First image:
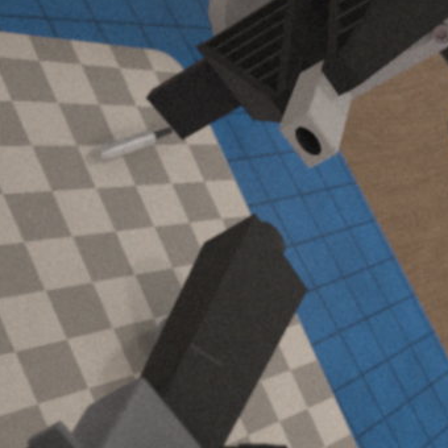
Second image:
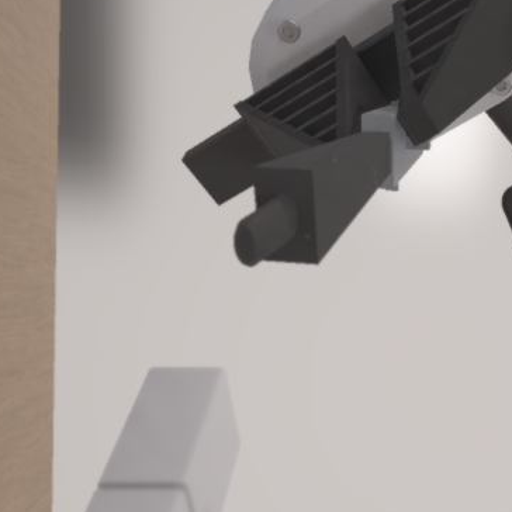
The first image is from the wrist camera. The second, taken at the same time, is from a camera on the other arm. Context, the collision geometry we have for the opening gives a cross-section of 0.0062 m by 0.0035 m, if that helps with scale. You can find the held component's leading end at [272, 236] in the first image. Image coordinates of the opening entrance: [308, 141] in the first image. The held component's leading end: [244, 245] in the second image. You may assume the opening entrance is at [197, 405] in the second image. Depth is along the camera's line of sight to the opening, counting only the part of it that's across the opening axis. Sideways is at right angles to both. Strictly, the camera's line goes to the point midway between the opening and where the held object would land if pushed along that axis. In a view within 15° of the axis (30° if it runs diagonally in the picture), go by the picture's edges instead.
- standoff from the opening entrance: 28.6 mm
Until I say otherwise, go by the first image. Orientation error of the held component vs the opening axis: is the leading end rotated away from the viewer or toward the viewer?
away
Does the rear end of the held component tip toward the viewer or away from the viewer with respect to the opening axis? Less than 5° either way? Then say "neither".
toward
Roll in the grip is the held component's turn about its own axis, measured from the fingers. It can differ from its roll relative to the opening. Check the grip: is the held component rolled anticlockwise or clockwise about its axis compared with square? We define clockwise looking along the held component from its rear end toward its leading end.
anticlockwise
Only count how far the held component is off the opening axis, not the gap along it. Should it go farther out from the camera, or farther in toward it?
Farther in toward the camera, 1.0 mm.
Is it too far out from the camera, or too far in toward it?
Too far out from the camera, 1.0 mm.
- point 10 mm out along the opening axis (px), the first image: [299, 169]
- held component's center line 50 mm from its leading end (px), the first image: [185, 406]
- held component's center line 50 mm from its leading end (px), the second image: [366, 160]
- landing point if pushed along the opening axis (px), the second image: [183, 406]
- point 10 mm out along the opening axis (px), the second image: [221, 340]
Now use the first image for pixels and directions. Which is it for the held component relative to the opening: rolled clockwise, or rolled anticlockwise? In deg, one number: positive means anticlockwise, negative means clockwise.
-1
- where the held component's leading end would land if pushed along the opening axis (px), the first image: [302, 144]
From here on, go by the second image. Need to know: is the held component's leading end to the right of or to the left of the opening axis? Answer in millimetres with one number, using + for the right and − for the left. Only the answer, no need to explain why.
-1.1
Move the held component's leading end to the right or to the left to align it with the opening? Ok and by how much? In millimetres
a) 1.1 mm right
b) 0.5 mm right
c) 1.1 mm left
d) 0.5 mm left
a
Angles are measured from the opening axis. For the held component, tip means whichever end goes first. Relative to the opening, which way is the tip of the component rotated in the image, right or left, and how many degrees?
Left, 16 degrees
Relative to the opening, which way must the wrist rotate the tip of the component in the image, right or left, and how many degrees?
Right, 16 degrees
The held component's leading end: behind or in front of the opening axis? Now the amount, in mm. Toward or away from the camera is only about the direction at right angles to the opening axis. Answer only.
behind, 0.5 mm
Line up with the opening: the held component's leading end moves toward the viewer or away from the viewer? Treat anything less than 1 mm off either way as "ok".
ok
